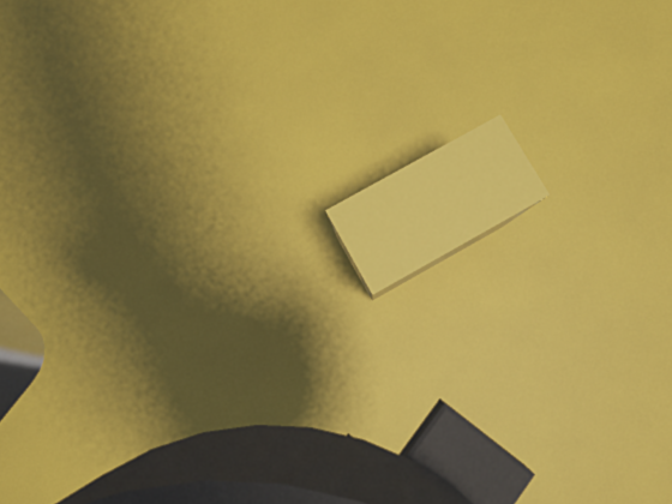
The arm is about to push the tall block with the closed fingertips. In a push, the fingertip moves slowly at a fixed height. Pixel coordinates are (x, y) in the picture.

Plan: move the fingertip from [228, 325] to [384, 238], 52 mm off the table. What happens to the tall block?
It slides along with almost no turn.

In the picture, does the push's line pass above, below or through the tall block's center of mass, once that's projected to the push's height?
Through it

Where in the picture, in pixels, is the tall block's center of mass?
[427, 220]

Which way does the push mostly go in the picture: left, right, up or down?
right
